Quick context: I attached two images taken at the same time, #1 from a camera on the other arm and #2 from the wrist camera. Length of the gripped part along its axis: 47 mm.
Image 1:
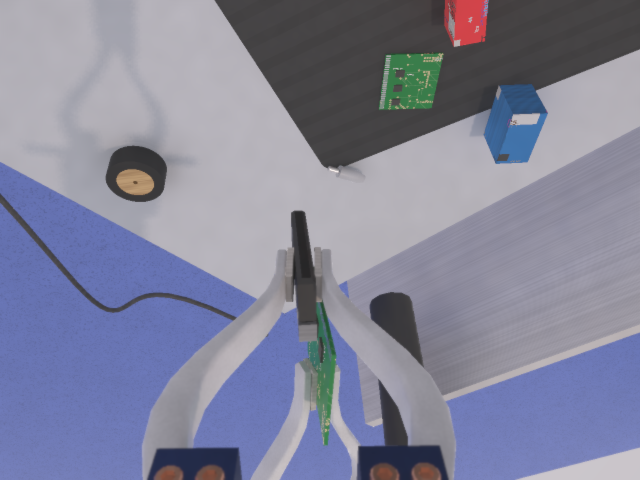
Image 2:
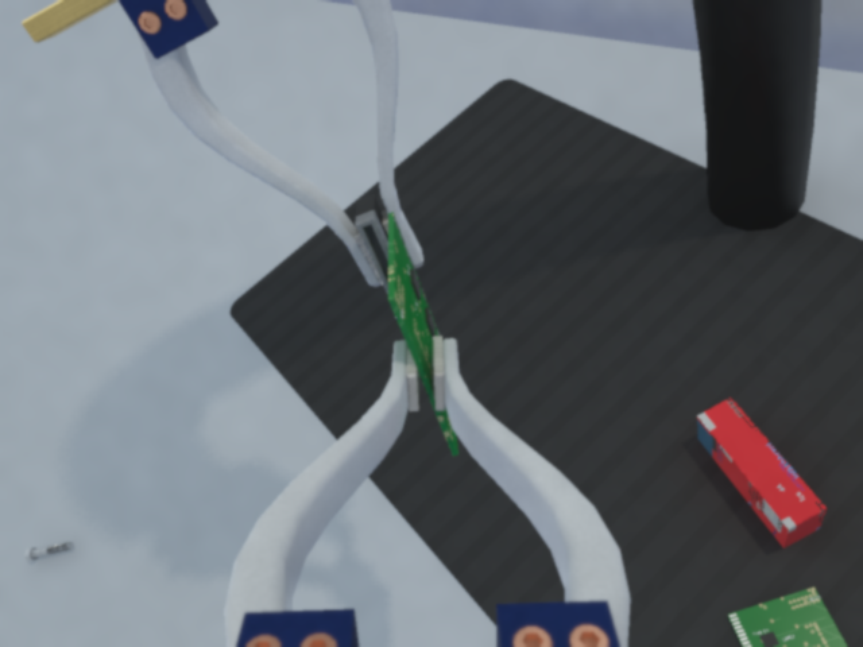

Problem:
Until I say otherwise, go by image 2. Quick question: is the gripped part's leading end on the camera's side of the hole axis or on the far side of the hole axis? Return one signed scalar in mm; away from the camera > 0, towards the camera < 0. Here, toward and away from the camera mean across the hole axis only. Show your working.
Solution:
Image 2: leading end at x=419, y=287, hole at x=401, y=301
Image 1: leading end at x=323, y=305, hole at x=303, y=295
Let g be the gap along the axis, d the offset away from image 2's camera, and s the offset to the right in image 2
s ≈ 6.0 mm
In image 2 it looks -3.9 mm out along the axis: 0.44 g + 0.9 d - 0.03 s = -3.9
In image 1 it looks 3.9 mm out along the axis: 0.84 g - 0.51 d - 0.17 s = 3.9
Solving: g = 2.6 mm, d = -5.4 mm
Final answer: -5.4
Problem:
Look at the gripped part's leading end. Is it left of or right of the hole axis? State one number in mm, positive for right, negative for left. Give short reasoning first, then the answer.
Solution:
Leading end at x=419, y=287, hole at x=401, y=301
Gap along the axis ≈ 2.6 mm
Pushed straight in, it lands at x=418, y=284
Its miss has a component of 19.4 px right
Scale that way ≈ 3.22 px/mm
Offset = 19.4 / 3.22 = 6.0 mm
Final answer: 6.0
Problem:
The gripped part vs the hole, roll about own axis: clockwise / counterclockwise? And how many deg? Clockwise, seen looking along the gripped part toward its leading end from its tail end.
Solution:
Clockwise, 3 deg
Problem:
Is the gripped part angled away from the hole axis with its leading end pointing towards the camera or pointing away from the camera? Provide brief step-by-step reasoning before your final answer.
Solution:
If it were straight, the gripped part would be seen about 25° from end-on
It's seen about 31° from end-on
Its tail end leans 31 - 25 = 6° away from the camera, so its leading end points towards the camera
Final answer: Towards
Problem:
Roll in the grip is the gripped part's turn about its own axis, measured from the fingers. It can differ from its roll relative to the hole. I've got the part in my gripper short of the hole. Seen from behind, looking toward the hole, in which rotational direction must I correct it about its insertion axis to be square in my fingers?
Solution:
Clockwise
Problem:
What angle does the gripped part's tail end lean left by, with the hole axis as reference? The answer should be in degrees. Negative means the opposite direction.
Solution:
2
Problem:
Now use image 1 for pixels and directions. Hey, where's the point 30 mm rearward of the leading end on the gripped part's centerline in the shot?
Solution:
x=318, y=363
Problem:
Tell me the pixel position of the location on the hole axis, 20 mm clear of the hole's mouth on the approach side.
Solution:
x=304, y=338
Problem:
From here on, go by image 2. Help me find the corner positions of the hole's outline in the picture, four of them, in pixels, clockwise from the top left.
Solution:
x=362, y=227, x=371, y=223, x=436, y=368, x=428, y=371
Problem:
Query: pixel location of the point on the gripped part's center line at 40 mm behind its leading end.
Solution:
x=425, y=367
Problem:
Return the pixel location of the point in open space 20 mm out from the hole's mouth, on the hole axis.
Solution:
x=403, y=332
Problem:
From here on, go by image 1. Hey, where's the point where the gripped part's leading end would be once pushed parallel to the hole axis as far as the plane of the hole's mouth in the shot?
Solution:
x=322, y=300
